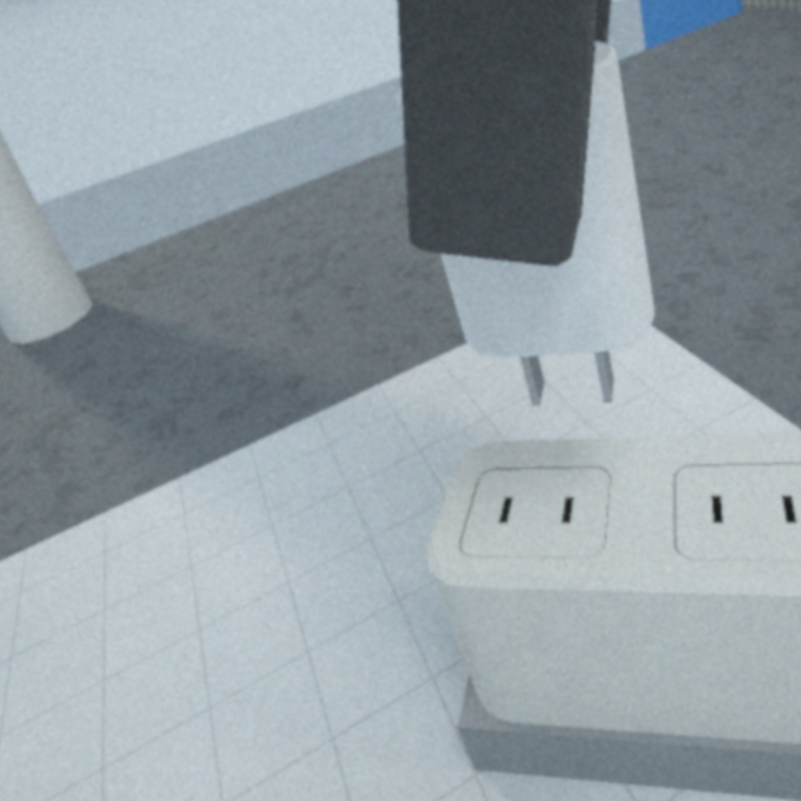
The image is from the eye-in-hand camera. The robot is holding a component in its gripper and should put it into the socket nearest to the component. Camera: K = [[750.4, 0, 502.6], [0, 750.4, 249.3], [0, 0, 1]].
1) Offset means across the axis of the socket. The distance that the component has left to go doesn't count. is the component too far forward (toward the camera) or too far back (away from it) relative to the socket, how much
too far forward, 3.8 mm

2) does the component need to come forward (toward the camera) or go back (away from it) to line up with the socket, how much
back, 3.8 mm

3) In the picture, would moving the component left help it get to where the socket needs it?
Yes

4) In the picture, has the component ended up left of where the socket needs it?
No
